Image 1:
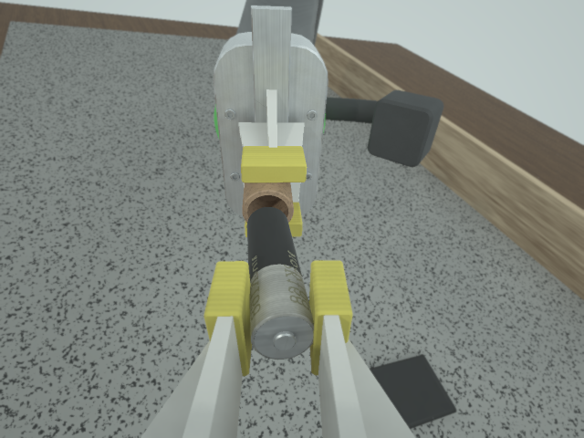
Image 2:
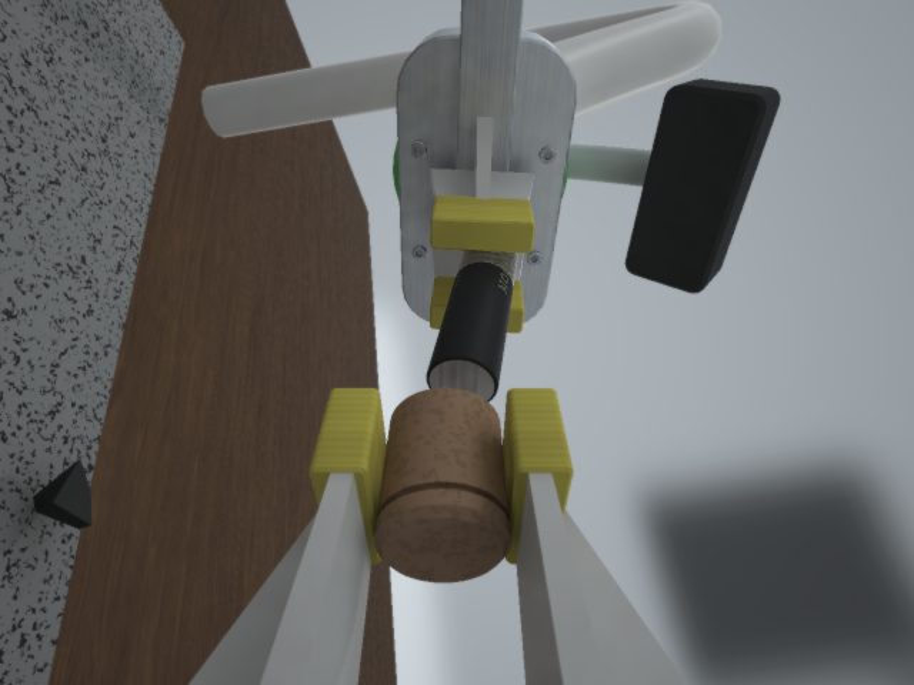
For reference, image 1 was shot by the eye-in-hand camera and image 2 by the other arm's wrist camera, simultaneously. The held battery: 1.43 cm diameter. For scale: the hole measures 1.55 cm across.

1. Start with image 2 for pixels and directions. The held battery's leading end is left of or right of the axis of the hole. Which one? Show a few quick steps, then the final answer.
Tip at (461, 384), hole at (445, 426)
Gap along the axis ≈ 11.2 mm
Pushed straight in, it lands at (462, 427)
Its miss has a component of 16.7 px right
Scale that way ≈ 5.63 px/mm
Offset = 16.7 / 5.63 = 3.0 mm
So: right
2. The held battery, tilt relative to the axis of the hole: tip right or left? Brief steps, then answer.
Tip at (461, 384)
30 mm back along its center line: (481, 293)
If it were straight, that would be at (460, 299)
The difference has a component of 21.0 px right
At about 4.19 px/mm, that's 21.0 / 4.19 = 5.0 mm
Its tail end leans asin(5.0 / 30) = 10° that way, so its tip points left
So: left
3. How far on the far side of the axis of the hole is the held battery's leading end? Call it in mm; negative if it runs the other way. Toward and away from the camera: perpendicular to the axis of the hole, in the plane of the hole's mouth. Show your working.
Image 2: tip at (461, 384), hole at (445, 426)
Image 1: tip at (267, 224), hole at (268, 212)
Let g be the gap along the axis, d the offset away from image 2's camera, and s the offset to the right in image 2
s ≈ 3.0 mm
In image 2 it looks 8.1 mm out along the axis: 0.74 g - 0.68 d + 0.01 s = 8.1
In image 1 it looks -0.2 mm across the axis (right is positive): -1.0 d = -0.2
Solving: g = 11.1 mm, d = 0.2 mm
So: 0.2
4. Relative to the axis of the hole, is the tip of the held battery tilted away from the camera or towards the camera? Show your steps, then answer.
Tip at (461, 384)
30 mm back along its center line: (481, 293)
If it were straight, that would be at (460, 299)
The difference has a component of 6.7 px towards the camera
At about 3.52 px/mm, that's 6.7 / 3.52 = 1.9 mm
Its tail end leans asin(1.9 / 30) = 4° that way, so its tip points away from the camera
So: away
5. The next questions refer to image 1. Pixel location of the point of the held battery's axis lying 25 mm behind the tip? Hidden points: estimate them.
(274, 268)
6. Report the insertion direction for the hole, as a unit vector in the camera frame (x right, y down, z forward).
[-0.07, -0.62, 0.78]
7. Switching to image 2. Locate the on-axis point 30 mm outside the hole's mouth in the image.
(447, 326)
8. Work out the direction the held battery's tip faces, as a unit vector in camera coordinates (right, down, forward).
[-0.17, 0.66, -0.73]
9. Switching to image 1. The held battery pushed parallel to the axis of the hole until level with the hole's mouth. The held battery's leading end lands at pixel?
(267, 205)
